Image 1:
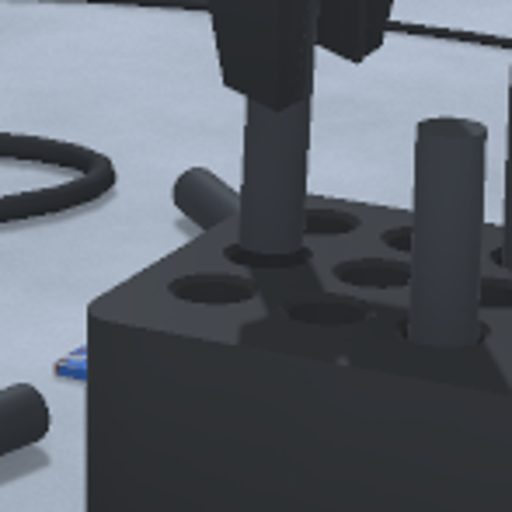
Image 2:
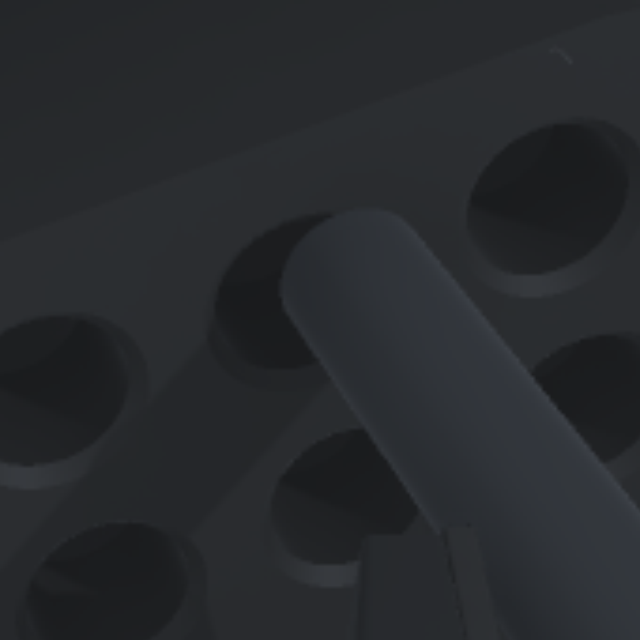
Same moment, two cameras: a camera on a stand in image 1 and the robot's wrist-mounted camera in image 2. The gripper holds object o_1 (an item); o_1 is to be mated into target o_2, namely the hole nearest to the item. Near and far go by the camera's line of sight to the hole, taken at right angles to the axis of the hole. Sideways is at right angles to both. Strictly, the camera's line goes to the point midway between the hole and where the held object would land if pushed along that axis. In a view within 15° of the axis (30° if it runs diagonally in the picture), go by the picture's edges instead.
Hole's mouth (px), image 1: (267, 254)
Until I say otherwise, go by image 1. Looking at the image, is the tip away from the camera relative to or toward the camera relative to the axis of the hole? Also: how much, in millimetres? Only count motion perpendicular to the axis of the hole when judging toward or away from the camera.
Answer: Away, 3.4 mm
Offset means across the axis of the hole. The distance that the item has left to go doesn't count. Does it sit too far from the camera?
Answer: Yes.
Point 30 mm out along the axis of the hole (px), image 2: (523, 635)
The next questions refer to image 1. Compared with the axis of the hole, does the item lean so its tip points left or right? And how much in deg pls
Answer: Left, 2°
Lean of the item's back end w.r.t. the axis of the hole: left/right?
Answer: Right
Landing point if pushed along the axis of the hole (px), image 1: (270, 246)
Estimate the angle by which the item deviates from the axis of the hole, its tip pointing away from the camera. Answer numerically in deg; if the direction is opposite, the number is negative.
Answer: -1
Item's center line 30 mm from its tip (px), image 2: (597, 605)
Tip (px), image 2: (351, 273)
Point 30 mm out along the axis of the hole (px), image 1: (273, 43)
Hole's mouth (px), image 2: (304, 304)
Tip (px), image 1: (270, 244)
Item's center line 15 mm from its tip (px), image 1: (276, 140)
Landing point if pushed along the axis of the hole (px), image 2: (349, 270)
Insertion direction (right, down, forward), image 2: [-0.24, -0.41, 0.88]
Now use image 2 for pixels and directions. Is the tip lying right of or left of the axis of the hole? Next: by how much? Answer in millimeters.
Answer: Right, 3.4 mm
